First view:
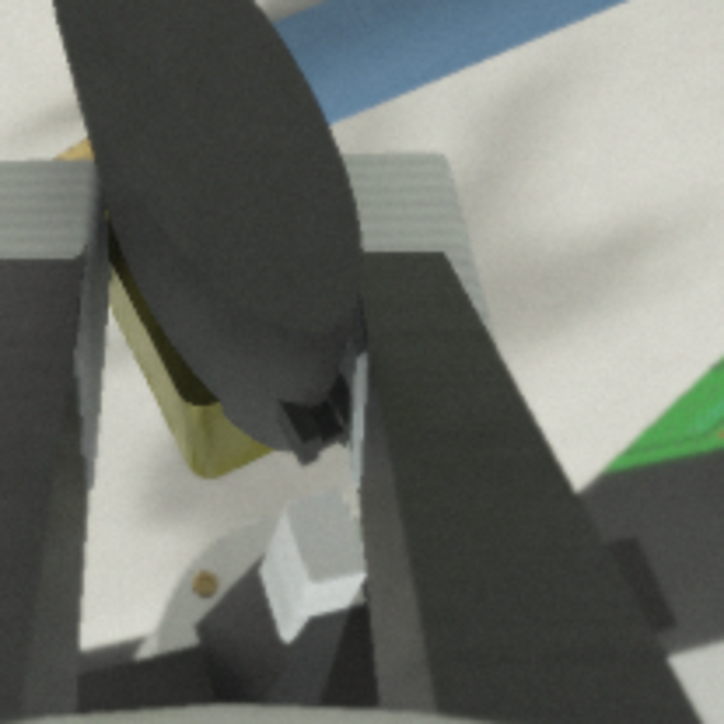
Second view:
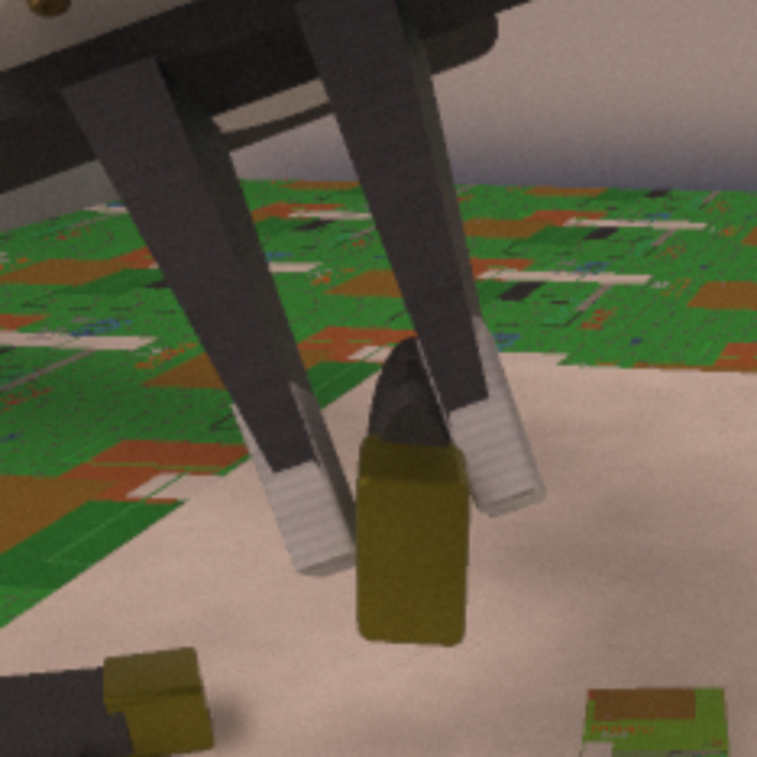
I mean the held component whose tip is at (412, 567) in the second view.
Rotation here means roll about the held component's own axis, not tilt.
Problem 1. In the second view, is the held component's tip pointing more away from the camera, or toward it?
Toward
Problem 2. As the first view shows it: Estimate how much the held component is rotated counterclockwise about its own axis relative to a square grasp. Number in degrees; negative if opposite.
25
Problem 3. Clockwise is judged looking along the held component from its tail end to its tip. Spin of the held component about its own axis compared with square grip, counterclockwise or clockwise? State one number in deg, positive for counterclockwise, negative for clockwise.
25
